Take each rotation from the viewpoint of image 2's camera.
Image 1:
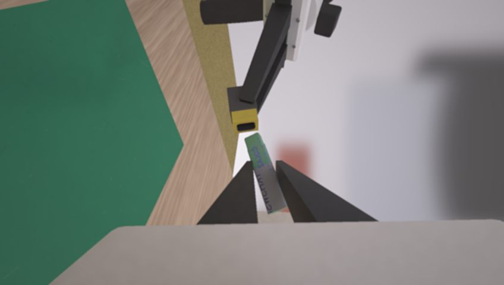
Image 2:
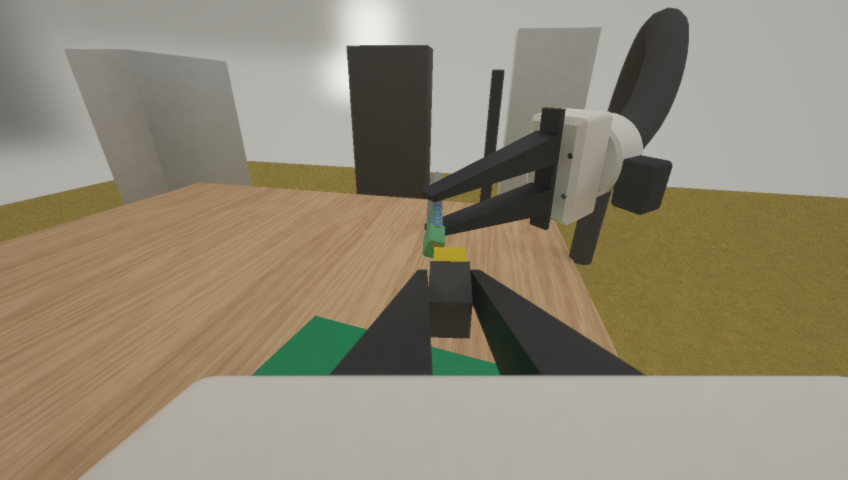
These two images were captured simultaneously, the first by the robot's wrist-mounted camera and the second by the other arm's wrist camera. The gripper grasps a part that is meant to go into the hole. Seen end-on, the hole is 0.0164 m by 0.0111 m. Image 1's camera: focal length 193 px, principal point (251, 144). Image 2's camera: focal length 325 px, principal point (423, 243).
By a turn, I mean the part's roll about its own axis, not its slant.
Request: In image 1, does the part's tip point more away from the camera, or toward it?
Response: away
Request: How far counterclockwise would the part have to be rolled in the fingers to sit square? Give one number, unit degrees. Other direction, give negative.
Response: 21.4
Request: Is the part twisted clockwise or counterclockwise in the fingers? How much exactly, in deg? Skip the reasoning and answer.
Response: 21.4 degrees clockwise
